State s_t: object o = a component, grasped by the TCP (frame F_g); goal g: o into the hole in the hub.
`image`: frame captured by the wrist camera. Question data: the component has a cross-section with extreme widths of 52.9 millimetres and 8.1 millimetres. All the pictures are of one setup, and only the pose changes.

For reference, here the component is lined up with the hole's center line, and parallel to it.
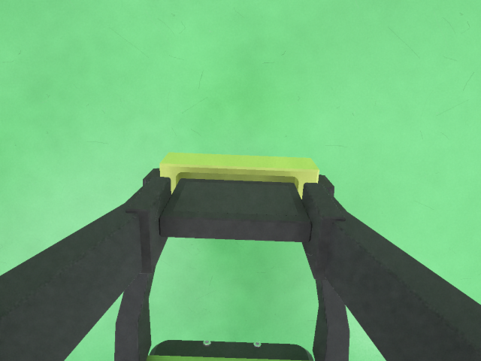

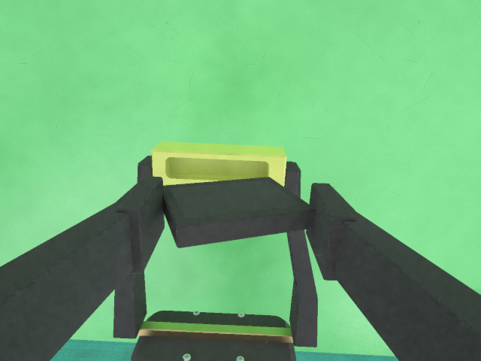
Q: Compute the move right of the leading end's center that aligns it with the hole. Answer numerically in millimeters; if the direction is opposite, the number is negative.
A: -2.7
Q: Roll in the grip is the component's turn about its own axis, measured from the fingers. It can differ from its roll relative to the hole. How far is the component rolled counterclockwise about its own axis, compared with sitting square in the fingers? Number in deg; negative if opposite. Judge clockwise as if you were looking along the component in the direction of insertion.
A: 0.1
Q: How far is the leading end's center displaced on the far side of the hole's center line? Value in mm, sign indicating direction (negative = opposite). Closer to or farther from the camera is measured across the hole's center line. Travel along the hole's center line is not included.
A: -1.7
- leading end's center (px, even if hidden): (217, 188)
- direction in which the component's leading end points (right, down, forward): [-0.35, -0.31, 0.88]
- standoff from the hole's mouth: 32.2 mm

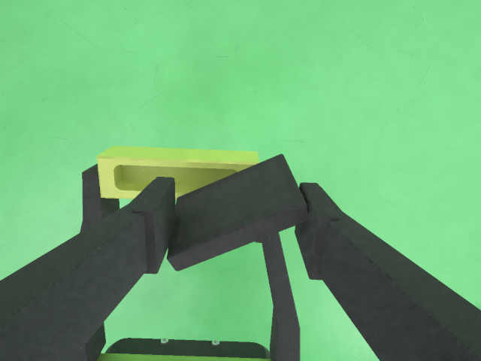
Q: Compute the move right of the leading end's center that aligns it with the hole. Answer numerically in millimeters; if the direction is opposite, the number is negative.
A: -24.3
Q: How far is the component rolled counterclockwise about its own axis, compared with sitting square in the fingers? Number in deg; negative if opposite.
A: 25.6
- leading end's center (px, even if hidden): (231, 182)
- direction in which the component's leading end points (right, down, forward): [-0.08, -0.47, 0.88]
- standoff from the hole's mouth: 1.0 mm

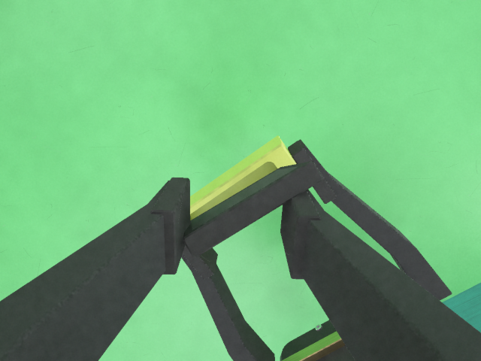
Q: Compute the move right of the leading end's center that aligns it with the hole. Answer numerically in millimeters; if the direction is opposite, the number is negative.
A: -3.1
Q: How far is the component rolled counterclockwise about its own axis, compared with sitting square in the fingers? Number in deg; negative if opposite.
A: 32.6
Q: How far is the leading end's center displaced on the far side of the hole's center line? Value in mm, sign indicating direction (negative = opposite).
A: -6.5
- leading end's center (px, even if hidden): (238, 201)
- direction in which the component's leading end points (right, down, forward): [-0.14, 0.01, 0.99]
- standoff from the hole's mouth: 19.4 mm

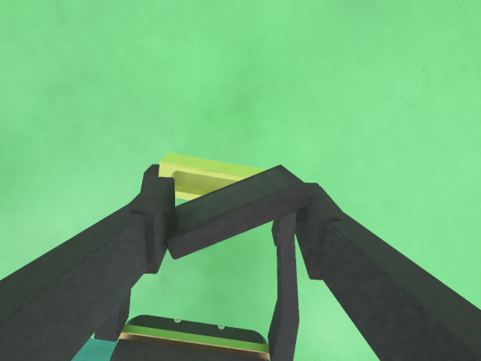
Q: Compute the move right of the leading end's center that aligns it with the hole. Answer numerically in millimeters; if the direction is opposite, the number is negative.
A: -5.5
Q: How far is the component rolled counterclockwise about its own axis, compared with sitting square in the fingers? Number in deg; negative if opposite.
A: 23.4
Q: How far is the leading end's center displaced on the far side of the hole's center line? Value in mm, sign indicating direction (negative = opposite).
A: -11.0
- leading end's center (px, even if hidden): (231, 192)
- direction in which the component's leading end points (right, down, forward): [-0.10, -0.21, 0.97]
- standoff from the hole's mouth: 33.4 mm

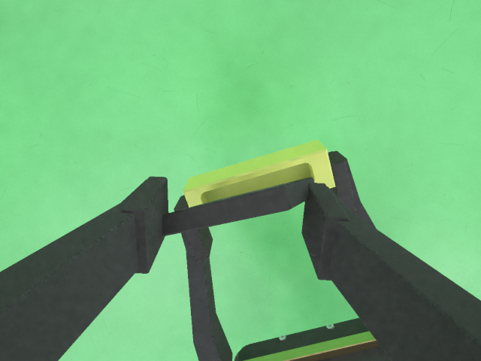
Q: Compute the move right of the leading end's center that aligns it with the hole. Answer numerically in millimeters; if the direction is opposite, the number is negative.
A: -0.7
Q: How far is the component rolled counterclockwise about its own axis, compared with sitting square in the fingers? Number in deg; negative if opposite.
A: 18.1
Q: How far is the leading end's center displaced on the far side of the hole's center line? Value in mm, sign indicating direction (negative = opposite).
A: -0.1
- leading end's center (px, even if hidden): (259, 198)
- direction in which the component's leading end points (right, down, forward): [0.42, -0.08, 0.91]
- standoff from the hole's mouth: 13.0 mm

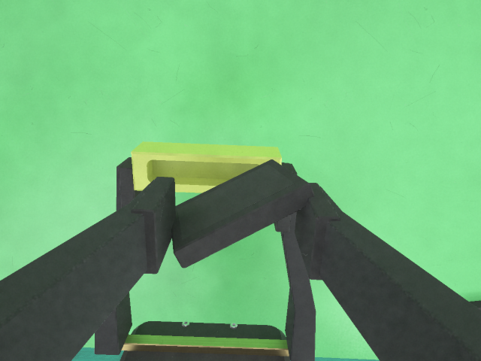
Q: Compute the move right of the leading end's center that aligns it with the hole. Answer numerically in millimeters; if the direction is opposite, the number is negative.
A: -11.2
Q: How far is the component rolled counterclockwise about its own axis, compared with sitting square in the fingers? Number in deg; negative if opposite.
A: 25.6
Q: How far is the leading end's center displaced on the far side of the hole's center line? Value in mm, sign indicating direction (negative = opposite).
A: 0.9
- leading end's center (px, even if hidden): (225, 190)
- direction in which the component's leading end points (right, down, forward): [-0.23, -0.27, 0.94]
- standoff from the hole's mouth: 13.6 mm

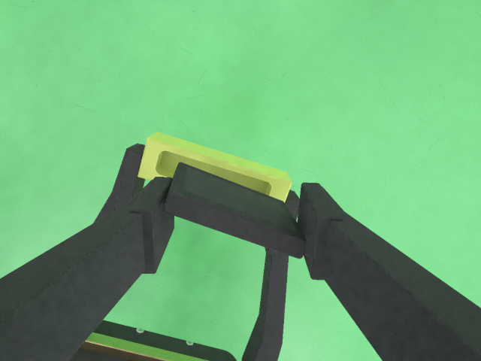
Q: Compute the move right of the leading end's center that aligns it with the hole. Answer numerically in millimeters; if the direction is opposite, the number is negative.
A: -8.3
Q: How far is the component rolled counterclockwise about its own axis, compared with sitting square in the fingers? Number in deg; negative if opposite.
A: -21.1
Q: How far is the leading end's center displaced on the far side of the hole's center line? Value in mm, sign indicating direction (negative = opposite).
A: 1.5
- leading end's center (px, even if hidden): (230, 189)
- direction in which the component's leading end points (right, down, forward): [-0.11, -0.29, 0.95]
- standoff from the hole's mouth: 10.7 mm
